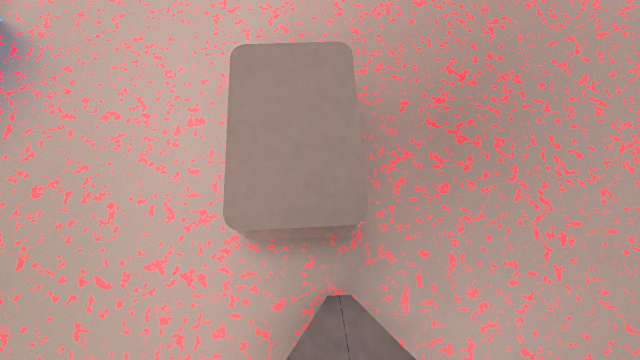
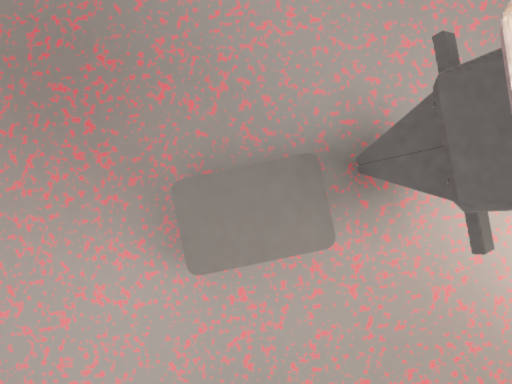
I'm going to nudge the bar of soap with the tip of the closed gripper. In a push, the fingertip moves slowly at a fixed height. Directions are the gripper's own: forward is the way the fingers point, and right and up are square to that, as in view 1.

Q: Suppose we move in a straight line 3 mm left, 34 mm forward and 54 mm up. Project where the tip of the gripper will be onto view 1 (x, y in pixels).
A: (328, 160)

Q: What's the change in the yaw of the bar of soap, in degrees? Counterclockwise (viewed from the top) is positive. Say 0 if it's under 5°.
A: 12
